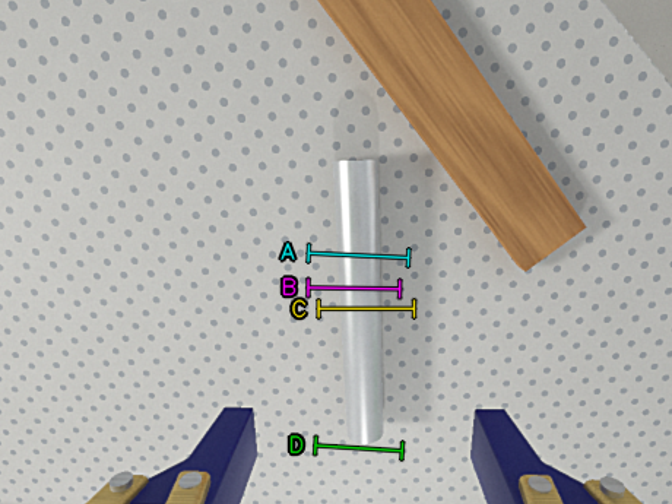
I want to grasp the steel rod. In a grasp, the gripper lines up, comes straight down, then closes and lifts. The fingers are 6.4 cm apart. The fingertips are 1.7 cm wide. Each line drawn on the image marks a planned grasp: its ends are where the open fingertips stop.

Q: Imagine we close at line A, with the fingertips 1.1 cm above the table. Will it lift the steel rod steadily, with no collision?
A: No.
